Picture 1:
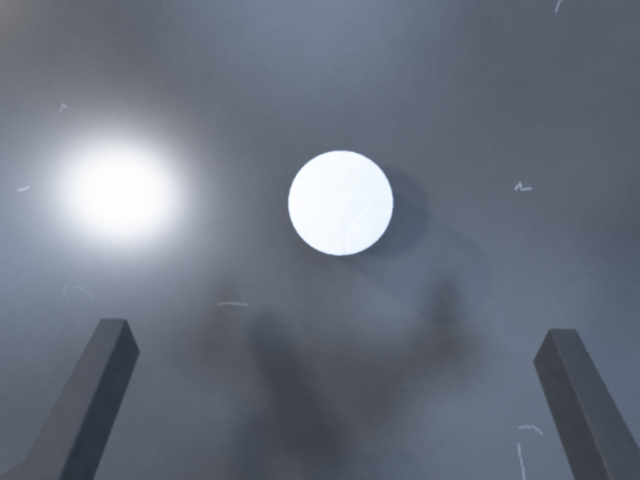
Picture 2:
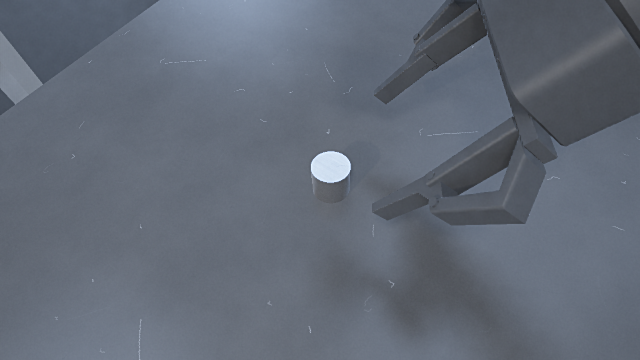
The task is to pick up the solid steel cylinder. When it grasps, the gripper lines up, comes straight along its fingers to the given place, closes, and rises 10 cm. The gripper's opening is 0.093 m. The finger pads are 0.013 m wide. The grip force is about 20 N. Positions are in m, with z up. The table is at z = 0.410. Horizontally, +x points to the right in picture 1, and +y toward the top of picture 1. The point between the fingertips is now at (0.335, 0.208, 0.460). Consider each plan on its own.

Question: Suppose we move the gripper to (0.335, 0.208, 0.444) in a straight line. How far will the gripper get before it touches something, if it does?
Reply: All the way

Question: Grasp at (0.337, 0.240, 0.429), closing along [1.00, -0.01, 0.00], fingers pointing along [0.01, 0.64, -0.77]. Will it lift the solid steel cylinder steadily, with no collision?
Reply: Yes.

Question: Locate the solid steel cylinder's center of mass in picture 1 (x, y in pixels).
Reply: (339, 205)

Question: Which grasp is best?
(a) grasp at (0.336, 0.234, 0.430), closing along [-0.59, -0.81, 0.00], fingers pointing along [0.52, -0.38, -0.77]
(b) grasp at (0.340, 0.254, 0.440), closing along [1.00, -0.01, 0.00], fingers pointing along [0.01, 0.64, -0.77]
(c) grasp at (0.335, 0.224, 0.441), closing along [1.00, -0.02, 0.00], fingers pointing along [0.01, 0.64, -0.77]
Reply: (a)

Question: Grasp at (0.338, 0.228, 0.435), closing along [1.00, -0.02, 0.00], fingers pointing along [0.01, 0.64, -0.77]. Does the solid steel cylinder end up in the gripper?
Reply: No.

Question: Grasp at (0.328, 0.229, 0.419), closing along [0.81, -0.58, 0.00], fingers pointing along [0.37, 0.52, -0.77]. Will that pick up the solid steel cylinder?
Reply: No.

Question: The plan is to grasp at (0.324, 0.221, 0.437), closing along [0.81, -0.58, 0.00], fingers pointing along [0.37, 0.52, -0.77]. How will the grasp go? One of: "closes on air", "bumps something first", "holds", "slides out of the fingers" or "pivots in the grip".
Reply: closes on air

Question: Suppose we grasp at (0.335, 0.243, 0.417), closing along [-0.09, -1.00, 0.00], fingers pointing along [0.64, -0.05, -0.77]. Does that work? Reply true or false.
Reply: true

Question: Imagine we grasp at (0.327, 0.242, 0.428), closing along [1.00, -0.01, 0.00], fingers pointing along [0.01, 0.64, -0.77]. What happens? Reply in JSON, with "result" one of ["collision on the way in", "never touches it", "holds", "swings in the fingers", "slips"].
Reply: {"result": "holds"}

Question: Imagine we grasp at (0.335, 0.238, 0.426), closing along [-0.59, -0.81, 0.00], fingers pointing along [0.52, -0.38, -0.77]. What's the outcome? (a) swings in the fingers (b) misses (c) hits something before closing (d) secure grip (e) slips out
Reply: d

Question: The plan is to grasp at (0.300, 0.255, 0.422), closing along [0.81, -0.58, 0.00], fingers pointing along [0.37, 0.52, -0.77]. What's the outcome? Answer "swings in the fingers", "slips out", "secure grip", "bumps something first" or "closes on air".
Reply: bumps something first

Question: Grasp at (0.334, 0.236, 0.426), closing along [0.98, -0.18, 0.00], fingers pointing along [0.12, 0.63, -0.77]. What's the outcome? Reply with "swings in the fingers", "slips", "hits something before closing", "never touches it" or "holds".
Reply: holds

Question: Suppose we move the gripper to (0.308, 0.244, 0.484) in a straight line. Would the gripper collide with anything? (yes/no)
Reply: no
